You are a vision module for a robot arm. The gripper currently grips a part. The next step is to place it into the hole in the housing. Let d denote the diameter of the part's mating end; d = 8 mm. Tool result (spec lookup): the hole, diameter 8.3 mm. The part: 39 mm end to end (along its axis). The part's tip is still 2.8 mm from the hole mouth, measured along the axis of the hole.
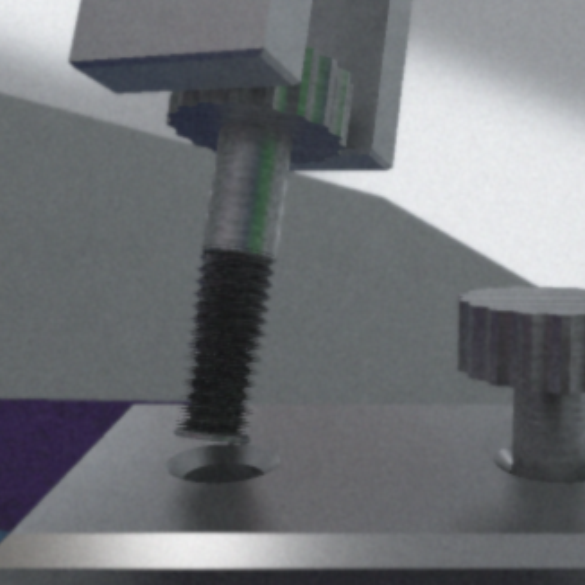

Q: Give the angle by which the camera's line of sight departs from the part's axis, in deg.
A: 87.0°
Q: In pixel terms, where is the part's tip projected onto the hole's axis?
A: (222,435)
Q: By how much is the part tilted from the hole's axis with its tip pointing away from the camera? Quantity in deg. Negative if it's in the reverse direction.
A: -14.9
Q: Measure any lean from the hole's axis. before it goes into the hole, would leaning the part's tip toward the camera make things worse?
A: yes
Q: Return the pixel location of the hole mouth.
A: (223,462)
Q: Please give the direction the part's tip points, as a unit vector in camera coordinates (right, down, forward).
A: [-0.12, 0.97, -0.19]
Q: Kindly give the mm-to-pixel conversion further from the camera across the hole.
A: 3.4
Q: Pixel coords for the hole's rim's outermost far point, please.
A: (222,448)
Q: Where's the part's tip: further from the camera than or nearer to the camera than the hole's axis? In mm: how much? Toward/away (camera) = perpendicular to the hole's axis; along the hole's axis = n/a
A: nearer, 1 mm
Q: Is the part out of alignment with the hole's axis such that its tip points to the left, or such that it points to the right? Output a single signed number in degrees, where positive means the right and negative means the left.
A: -9.4
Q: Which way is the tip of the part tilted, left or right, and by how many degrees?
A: Left, 9.4 degrees
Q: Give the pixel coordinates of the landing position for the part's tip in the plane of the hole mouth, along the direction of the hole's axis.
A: (212,466)
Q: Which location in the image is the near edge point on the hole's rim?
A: (223,476)
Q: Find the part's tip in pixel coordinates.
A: (211,439)
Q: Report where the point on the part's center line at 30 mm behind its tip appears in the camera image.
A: (254,151)
